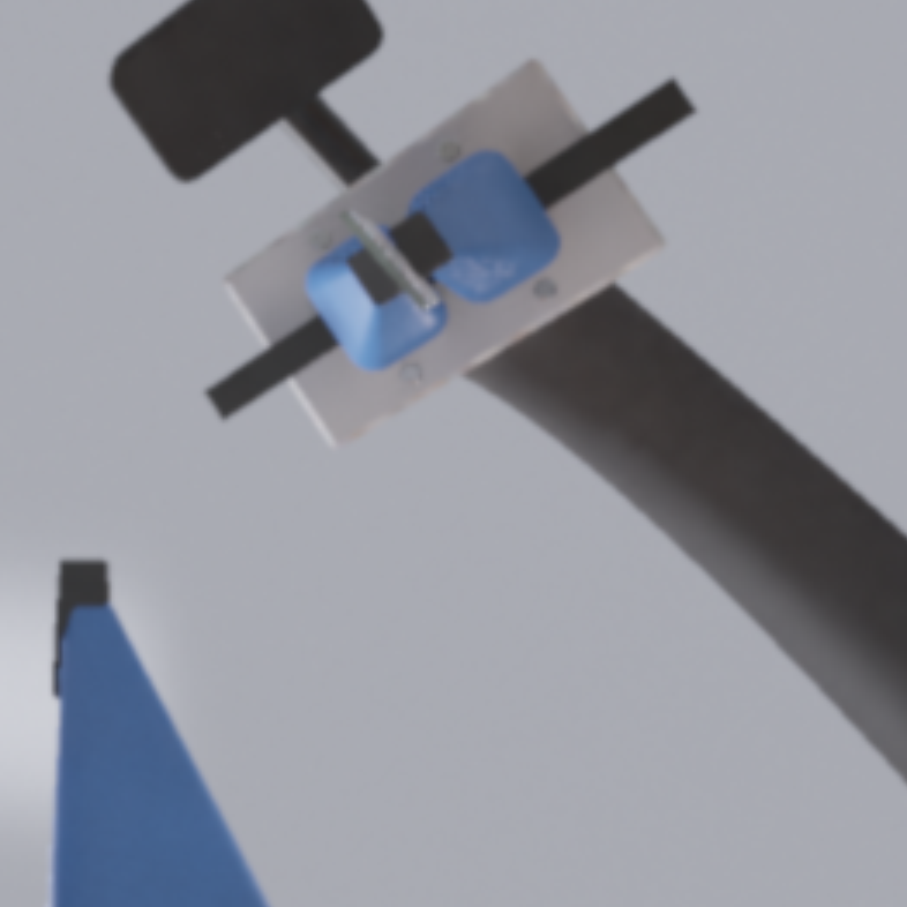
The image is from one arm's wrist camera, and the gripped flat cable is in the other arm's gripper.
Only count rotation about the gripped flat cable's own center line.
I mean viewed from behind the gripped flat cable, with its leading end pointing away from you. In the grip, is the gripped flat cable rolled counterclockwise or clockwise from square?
Clockwise
